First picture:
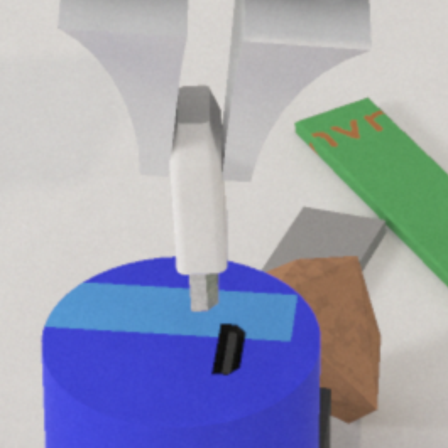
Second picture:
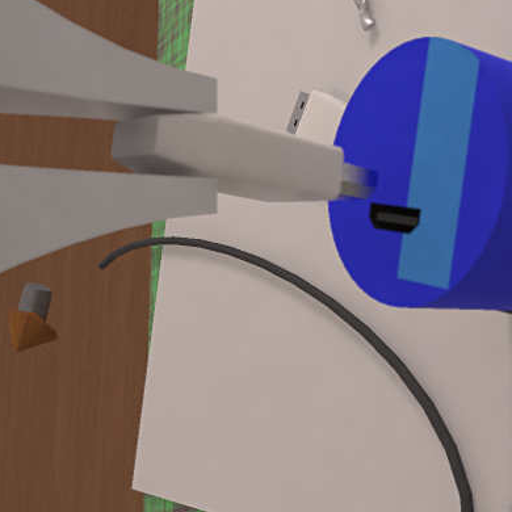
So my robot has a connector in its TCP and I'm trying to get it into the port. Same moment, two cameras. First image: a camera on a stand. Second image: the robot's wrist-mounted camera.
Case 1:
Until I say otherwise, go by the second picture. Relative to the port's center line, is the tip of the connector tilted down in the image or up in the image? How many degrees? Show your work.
Tip at (349, 186)
30 mm back along its center line: (179, 147)
If it were straight, that would be at (172, 159)
The difference has a component of 12.2 px up in the image
At about 7.25 px/mm, that's 12.2 / 7.25 = 1.7 mm
Its back end leans asin(1.7 / 30) = 3° that way, so its tip points down in the image
Final answer: 3° down
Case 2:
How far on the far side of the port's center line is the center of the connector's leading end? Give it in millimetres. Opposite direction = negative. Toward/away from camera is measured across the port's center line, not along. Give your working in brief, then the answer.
The second picture: tip at (349, 186), port at (393, 218)
The first picture: tip at (205, 288), port at (229, 349)
Let g be the gap along the axis, d the offset away from the second picture's camera, and s the offset downward in the second picture
s ≈ -4.3 mm
In the second picture it looks 7.7 mm out along the axis: 0.78 g + 0.63 d + 0.01 s = 7.7
In the first picture it looks 10.2 mm out along the axis: 0.79 g - 0.61 d - 0.07 s = 10.2
Solving: g = 11.3 mm, d = -1.6 mm
Final answer: -1.6
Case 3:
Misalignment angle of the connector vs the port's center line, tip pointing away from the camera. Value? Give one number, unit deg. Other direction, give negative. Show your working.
Tip at (349, 186)
30 mm back along its center line: (179, 147)
If it were straight, that would be at (172, 159)
The difference has a component of 4.4 px closer to the camera
At about 3.29 px/mm, that's 4.4 / 3.29 = 1.3 mm
Its back end leans asin(1.3 / 30) = 2° that way, so its tip points farther from the camera
Final answer: +2
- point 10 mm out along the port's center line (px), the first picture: (229, 302)
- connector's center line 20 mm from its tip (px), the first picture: (199, 188)
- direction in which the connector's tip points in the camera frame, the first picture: [0.01, 0.86, 0.50]
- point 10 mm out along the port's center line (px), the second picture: (347, 212)
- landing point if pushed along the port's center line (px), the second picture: (402, 195)
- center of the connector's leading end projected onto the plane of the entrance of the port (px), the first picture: (205, 341)
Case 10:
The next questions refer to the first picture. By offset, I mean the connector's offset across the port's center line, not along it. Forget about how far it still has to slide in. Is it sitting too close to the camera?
No
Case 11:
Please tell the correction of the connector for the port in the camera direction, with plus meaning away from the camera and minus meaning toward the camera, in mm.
-2.1 mm
